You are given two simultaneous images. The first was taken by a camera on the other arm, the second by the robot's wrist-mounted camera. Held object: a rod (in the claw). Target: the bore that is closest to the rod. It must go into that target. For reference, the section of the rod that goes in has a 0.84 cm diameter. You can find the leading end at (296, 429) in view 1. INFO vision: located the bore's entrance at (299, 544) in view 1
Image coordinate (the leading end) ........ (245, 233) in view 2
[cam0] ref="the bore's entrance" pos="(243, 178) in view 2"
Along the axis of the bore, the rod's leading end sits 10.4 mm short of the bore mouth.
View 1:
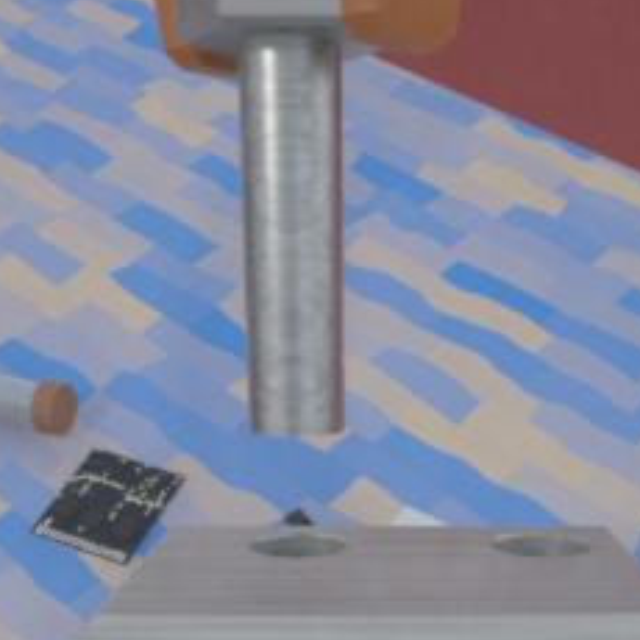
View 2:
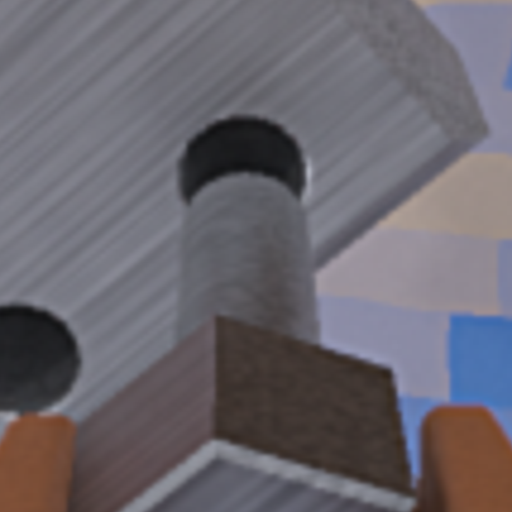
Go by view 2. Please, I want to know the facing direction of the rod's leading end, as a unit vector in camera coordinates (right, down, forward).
[0.00, -0.34, 0.94]
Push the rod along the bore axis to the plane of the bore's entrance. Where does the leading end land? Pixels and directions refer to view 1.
(299, 544)
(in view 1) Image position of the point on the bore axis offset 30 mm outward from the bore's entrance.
(292, 195)
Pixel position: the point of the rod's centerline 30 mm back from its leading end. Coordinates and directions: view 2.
(250, 460)
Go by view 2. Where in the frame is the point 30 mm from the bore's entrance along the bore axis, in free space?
(249, 368)
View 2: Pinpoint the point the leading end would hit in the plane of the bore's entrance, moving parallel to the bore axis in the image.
(243, 177)
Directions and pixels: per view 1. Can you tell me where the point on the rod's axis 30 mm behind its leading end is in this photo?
(290, 61)
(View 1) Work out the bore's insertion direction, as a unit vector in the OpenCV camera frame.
[0.00, 0.97, 0.24]
